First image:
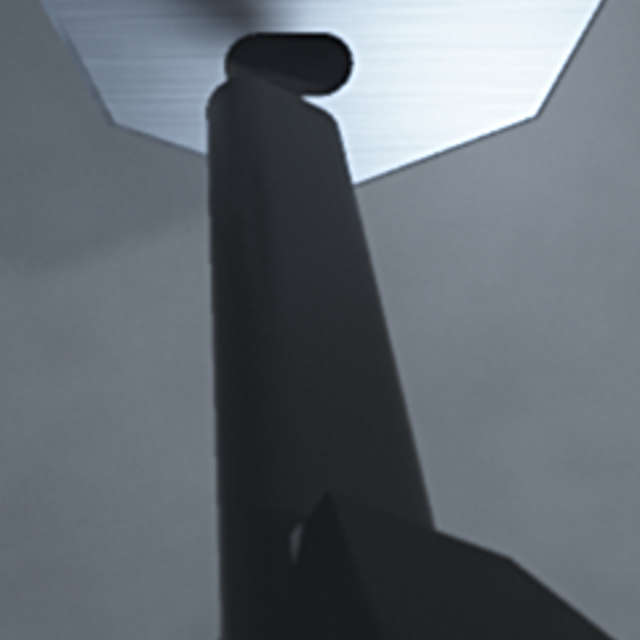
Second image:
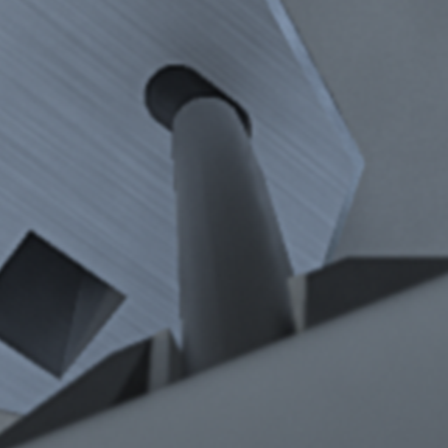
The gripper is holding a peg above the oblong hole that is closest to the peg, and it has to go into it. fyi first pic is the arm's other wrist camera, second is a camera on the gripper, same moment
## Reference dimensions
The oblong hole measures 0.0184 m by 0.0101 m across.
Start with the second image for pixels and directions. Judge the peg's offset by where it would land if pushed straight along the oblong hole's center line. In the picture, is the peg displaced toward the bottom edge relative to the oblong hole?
Yes
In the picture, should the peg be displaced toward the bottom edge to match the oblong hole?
No
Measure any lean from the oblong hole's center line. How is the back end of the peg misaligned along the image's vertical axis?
Tilted up
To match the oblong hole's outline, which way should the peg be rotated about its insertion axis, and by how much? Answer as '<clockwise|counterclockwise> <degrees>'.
counterclockwise 28
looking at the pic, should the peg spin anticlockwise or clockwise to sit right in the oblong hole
anticlockwise
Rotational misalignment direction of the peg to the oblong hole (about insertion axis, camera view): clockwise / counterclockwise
clockwise
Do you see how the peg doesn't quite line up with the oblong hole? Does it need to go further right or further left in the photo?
It needs to go further left.
